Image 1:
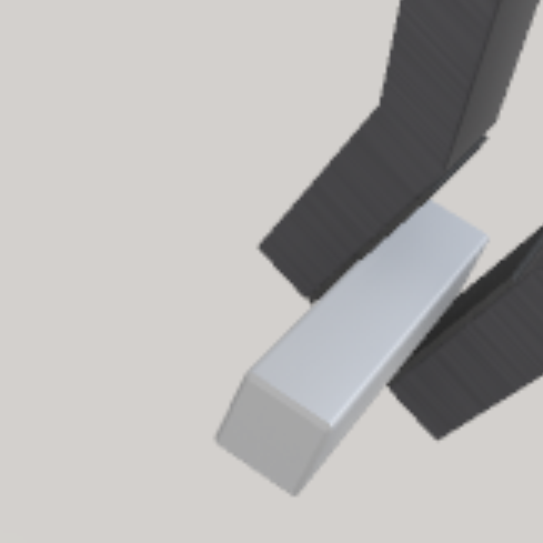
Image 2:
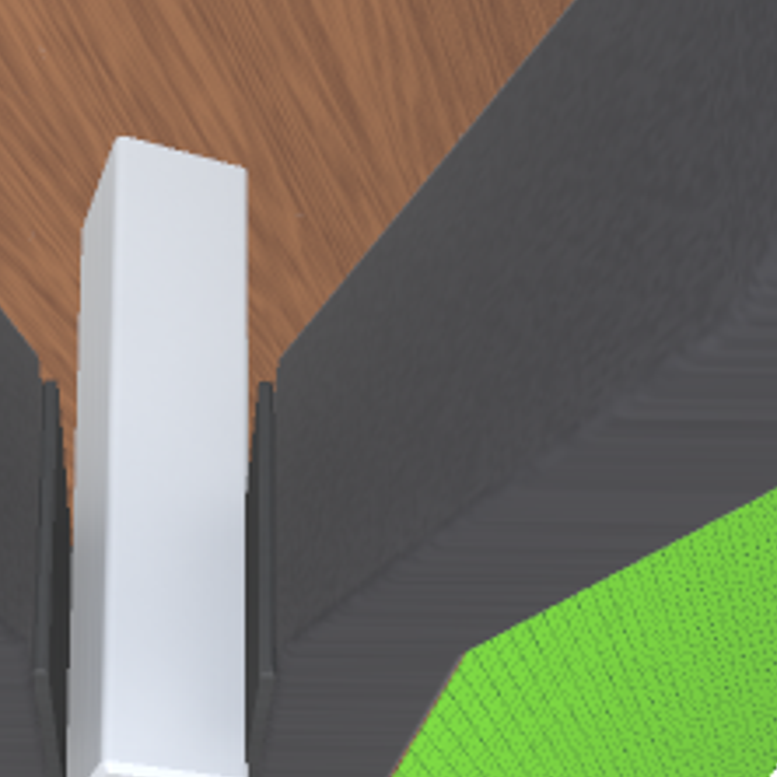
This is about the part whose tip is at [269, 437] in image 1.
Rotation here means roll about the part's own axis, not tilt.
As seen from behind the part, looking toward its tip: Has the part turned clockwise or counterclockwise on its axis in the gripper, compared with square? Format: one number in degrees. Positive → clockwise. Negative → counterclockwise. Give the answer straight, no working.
18
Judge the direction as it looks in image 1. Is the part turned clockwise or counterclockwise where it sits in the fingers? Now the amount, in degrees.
18 degrees counterclockwise
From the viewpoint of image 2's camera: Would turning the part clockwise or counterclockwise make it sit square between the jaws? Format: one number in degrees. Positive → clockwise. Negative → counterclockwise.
-18
